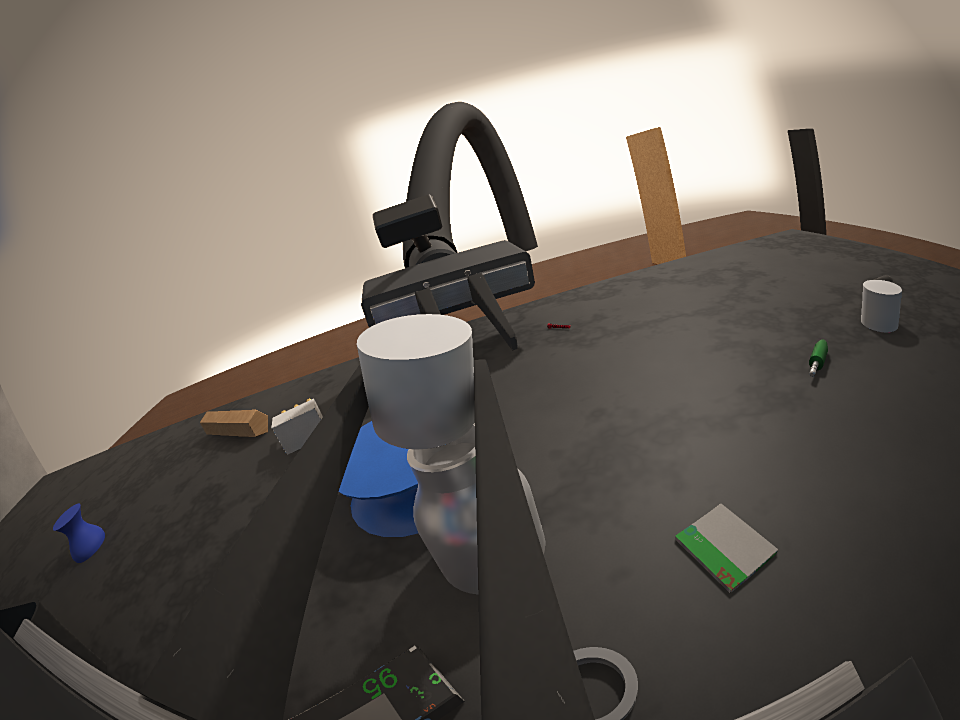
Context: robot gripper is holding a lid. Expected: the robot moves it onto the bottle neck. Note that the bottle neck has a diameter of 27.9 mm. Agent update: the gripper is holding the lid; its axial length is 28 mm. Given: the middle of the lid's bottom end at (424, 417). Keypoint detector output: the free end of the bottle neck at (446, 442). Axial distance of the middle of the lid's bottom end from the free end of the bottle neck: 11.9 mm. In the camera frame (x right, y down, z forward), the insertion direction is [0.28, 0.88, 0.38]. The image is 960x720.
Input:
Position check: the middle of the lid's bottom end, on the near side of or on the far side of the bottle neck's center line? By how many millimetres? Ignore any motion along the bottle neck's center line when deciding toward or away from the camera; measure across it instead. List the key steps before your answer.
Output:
Bottom at (424, 417), bottle neck at (446, 442)
Gap along the axis ≈ 11.9 mm
Pushed straight on, it lands at (436, 447)
Its miss has a component of 1.1 px to the near side
Scale that way ≈ 1.63 px/mm
Offset = 1.1 / 1.63 = 0.7 mm
=> Near side, 0.7 mm

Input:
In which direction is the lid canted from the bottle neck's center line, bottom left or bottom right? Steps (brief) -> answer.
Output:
Bottom at (424, 417)
20 mm back along its center line: (416, 359)
If it were straight, that would be at (401, 360)
The difference has a component of 14.8 px right
At about 3.47 px/mm, that's 14.8 / 3.47 = 4.3 mm
Its top leans asin(4.3 / 20) = 12° that way, so its bottom points left
=> Left

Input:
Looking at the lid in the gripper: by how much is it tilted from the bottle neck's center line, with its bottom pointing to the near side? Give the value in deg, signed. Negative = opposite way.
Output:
-7

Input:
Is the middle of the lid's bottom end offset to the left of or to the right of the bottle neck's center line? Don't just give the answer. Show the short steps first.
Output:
Bottom at (424, 417), bottle neck at (446, 442)
Gap along the axis ≈ 11.9 mm
Pushed straight on, it lands at (436, 447)
Its miss has a component of 10.4 px left
Scale that way ≈ 3.08 px/mm
Offset = 10.4 / 3.08 = 3.4 mm
=> Left

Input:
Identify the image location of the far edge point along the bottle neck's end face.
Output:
(438, 424)

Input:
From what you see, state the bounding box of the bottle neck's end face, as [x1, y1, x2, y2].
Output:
[407, 419, 485, 469]

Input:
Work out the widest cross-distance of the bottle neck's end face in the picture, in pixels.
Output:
82 px

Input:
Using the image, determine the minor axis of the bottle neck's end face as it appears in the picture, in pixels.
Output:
43 px

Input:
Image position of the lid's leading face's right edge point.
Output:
(473, 407)

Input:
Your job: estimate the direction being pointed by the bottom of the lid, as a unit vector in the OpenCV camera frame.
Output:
[0.04, 0.90, 0.44]

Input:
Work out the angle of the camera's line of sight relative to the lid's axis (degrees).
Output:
56°

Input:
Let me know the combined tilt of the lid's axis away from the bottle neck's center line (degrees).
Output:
14°
